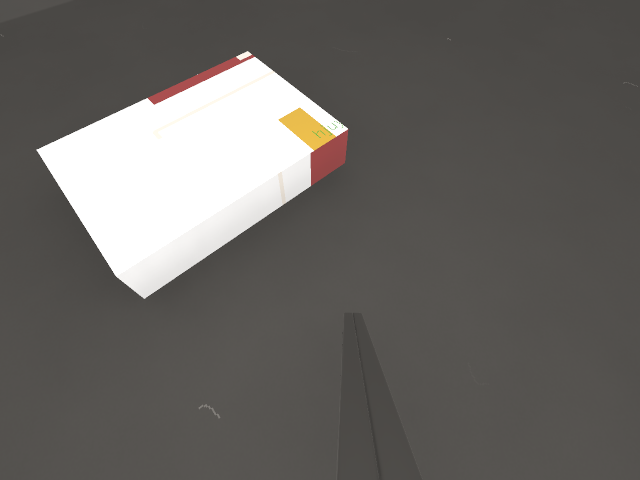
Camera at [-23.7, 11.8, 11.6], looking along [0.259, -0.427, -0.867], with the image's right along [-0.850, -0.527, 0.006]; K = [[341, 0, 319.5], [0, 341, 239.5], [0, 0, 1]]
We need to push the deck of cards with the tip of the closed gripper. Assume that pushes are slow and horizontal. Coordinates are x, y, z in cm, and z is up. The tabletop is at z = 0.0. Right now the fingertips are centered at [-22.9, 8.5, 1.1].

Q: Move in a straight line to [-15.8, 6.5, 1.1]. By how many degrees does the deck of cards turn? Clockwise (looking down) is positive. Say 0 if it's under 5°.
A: 0

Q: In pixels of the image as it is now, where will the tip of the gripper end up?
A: [221, 180]
